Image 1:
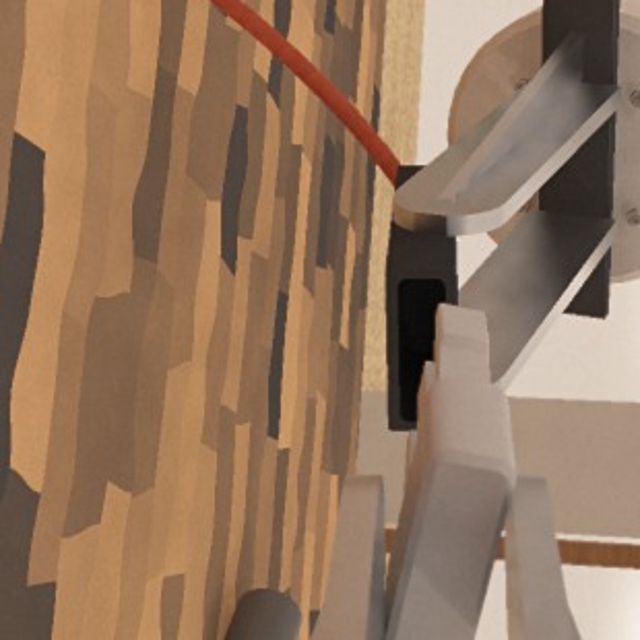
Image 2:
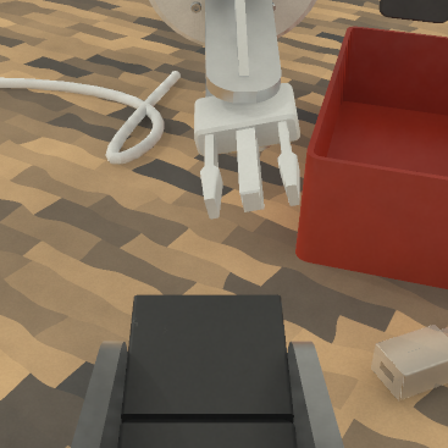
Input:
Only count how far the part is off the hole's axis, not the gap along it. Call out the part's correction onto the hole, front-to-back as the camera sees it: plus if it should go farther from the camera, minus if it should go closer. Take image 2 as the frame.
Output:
+3.6 mm
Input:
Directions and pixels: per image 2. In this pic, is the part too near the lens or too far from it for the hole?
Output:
Too near
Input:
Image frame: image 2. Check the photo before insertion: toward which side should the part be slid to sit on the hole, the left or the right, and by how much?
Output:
The left, 11.8 mm
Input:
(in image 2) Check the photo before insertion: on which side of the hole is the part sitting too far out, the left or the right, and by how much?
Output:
The right, 11.8 mm
